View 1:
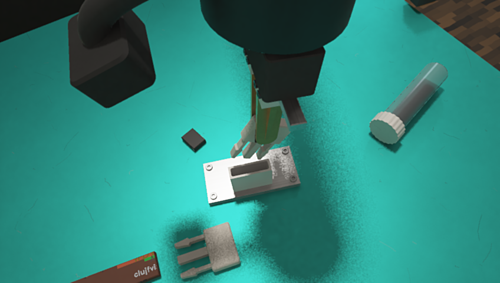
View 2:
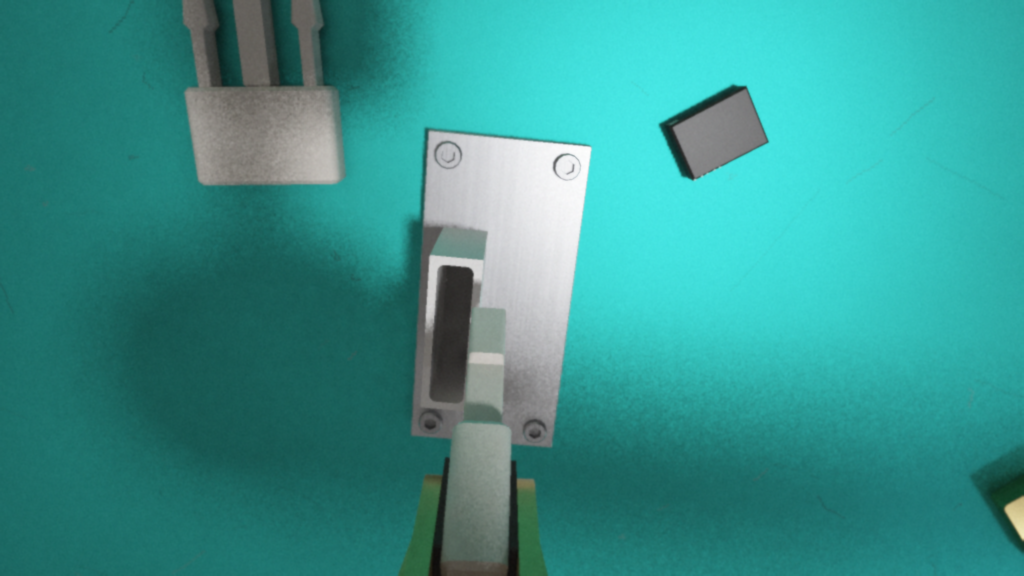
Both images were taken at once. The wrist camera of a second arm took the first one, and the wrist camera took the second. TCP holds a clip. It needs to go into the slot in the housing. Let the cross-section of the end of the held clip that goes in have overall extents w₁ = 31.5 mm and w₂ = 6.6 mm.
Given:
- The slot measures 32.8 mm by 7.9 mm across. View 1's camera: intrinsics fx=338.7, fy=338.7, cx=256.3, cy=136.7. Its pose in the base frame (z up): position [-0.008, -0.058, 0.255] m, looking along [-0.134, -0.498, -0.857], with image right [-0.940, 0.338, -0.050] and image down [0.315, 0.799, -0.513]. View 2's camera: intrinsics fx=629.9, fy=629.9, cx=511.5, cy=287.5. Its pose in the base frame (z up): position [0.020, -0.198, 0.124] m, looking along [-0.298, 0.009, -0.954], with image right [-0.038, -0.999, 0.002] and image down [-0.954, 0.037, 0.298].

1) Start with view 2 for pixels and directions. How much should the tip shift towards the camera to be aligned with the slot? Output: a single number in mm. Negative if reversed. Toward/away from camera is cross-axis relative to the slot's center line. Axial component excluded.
-2
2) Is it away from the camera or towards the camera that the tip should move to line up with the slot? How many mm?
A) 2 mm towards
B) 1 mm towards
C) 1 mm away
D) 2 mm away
D
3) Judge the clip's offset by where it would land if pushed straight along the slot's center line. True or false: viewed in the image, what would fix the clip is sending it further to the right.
False
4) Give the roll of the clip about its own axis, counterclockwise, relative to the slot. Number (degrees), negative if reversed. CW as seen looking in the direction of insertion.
+2
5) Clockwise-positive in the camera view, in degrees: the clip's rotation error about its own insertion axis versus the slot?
-2°
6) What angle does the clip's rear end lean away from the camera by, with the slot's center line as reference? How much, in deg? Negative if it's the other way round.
+32
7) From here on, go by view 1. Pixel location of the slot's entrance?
[249, 168]
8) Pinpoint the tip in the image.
[245, 155]
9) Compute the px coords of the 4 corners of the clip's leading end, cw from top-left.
[229, 151], [258, 153], [260, 159], [231, 158]
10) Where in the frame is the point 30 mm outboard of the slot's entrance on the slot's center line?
[247, 151]
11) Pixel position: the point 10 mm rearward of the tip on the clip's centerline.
[251, 149]
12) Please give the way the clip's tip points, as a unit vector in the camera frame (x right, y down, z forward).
[-0.47, 0.57, 0.68]
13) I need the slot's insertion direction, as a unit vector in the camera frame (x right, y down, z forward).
[0.05, 0.51, 0.86]
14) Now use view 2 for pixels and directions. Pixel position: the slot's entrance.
[450, 336]
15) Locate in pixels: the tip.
[487, 349]
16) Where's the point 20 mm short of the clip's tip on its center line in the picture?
[482, 437]
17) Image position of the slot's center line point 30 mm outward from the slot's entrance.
[435, 399]
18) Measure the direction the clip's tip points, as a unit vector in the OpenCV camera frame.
[0.02, -0.76, 0.65]
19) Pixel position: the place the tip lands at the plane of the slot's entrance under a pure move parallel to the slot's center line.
[488, 334]
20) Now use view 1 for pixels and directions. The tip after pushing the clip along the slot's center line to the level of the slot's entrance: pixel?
[246, 160]
